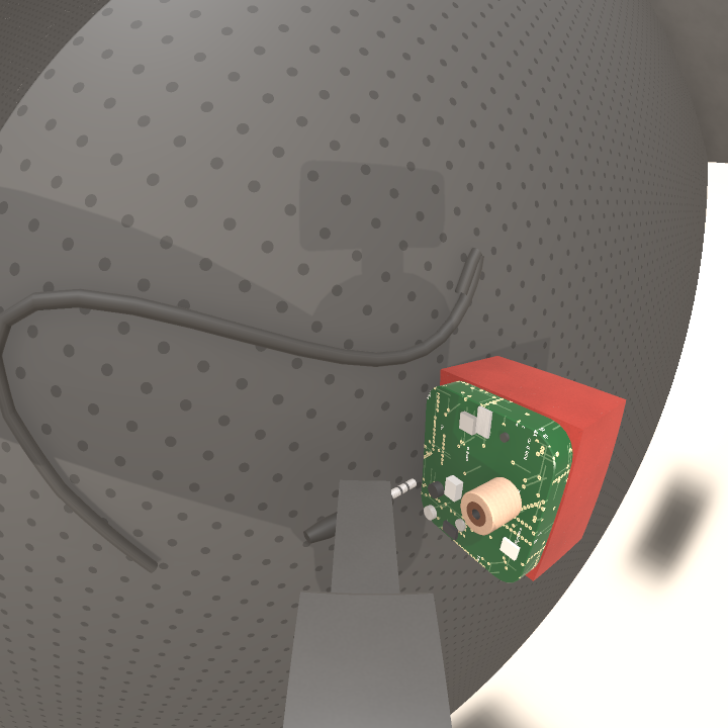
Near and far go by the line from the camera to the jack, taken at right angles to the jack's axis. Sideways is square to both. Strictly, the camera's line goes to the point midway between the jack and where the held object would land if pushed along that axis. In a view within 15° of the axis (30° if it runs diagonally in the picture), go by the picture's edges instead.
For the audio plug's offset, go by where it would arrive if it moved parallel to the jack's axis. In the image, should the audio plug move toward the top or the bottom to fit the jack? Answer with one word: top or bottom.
bottom
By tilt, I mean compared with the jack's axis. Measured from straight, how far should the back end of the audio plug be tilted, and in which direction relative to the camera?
6°, away from the camera
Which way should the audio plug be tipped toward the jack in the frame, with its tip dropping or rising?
dropping
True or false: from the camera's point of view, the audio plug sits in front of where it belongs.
False
